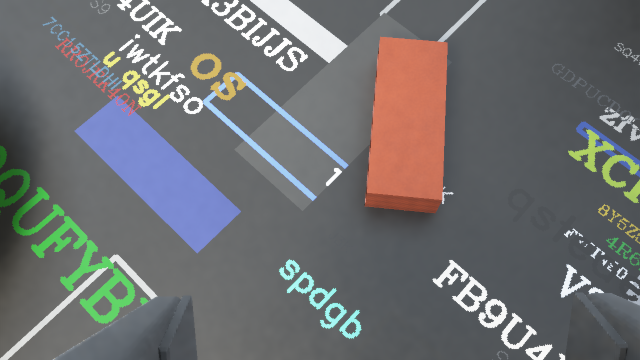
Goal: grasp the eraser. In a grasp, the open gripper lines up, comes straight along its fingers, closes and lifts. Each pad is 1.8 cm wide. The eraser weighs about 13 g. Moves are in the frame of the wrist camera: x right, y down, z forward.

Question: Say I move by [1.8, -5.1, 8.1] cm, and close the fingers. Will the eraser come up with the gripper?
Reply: Yes

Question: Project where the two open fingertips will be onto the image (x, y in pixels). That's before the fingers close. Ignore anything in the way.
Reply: [304, 113] and [516, 111]

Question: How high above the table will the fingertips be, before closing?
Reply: 1.0 cm

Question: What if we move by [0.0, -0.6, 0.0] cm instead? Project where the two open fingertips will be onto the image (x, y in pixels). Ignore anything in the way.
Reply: [196, 302] and [567, 299]

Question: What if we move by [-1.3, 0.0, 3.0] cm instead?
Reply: [169, 302] and [458, 300]

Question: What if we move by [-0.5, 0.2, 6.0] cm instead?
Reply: [222, 289] and [460, 287]
